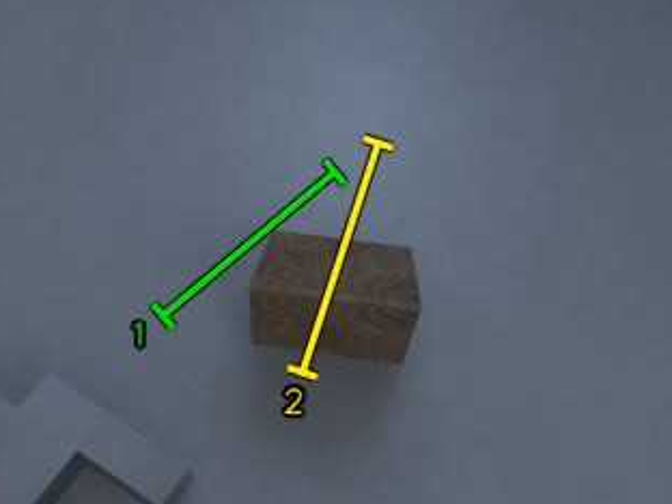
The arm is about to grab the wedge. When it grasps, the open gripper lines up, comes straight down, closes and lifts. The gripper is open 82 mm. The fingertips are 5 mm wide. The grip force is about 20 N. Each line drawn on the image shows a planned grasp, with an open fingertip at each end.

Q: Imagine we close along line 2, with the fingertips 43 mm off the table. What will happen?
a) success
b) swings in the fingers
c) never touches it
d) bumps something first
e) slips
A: c
